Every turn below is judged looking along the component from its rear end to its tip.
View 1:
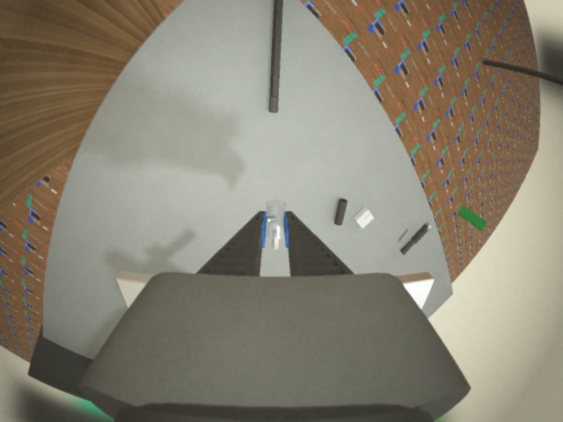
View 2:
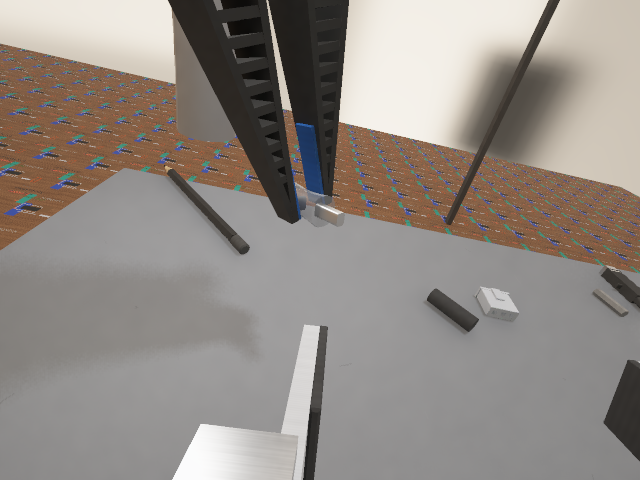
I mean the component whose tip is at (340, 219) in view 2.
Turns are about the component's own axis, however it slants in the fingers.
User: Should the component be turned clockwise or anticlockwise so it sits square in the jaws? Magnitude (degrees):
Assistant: 17 deg clockwise
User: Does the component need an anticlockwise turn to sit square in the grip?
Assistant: no
